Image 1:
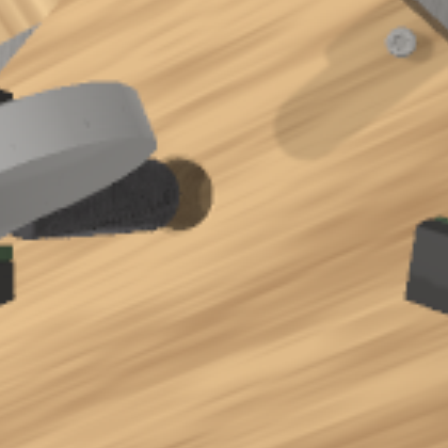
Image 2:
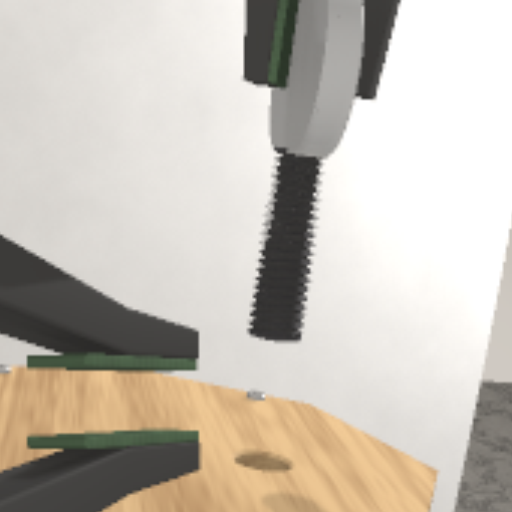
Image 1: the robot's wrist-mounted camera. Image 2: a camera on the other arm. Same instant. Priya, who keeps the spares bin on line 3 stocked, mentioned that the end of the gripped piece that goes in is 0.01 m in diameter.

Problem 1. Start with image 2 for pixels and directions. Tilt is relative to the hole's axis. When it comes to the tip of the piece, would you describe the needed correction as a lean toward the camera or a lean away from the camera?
Away

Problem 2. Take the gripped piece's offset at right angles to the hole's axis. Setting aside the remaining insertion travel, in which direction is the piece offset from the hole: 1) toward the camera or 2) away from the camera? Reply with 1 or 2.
1

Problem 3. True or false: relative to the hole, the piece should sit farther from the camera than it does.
True

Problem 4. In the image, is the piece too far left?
Yes

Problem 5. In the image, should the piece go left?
No

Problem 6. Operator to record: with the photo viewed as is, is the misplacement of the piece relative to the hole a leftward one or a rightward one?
Leftward
